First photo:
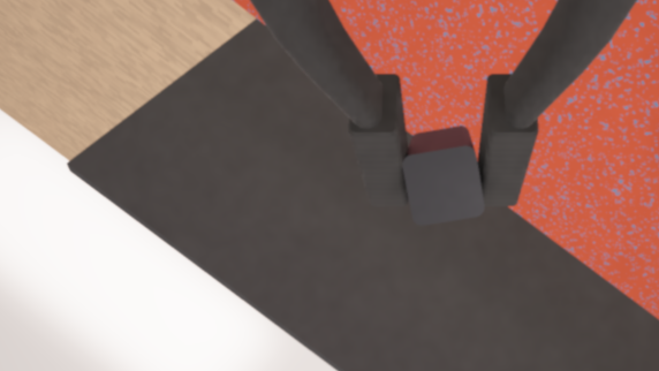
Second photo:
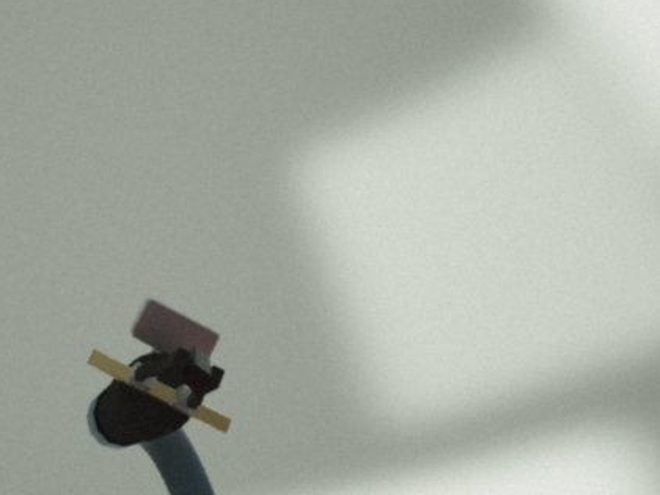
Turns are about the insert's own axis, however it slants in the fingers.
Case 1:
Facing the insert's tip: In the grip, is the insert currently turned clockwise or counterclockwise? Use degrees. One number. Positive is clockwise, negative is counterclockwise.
+9.7
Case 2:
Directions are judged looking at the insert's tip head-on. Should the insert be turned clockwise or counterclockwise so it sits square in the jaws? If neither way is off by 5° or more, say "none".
Counterclockwise
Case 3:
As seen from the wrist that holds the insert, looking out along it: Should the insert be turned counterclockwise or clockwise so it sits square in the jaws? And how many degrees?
9.7° clockwise
